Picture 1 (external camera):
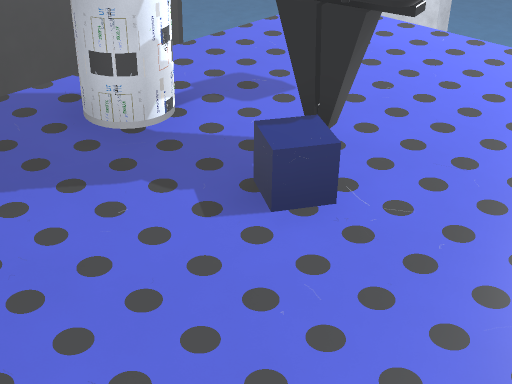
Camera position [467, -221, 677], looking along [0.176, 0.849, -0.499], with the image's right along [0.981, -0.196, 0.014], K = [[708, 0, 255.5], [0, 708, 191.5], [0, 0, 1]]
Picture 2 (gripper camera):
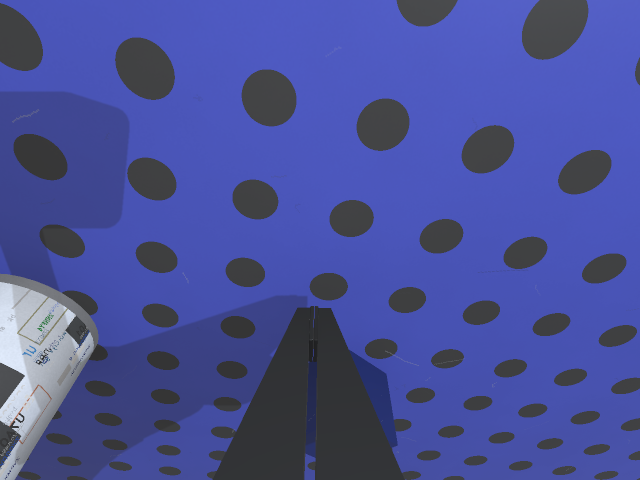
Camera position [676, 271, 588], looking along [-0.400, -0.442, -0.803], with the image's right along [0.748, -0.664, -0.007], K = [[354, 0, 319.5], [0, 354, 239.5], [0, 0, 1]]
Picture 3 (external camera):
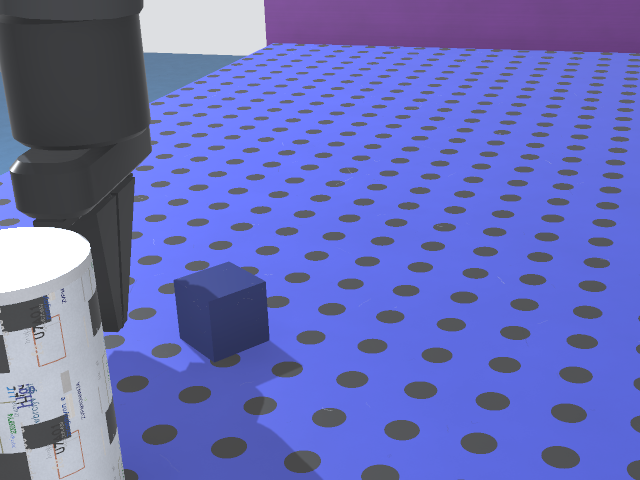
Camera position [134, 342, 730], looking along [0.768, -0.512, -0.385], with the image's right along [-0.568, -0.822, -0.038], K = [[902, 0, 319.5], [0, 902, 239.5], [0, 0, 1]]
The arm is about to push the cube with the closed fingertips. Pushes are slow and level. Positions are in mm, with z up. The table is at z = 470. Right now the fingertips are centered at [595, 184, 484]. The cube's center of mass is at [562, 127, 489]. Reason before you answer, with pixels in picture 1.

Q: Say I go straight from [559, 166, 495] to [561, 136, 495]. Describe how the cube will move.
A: Center of mass: [294, 162]
Path: [274, 124] to [289, 146]
Looking along the push, its line passes 1 mm right of the center of mass.
That leaves almost no lever to turn it.
Answer: It slides along with almost no turn.
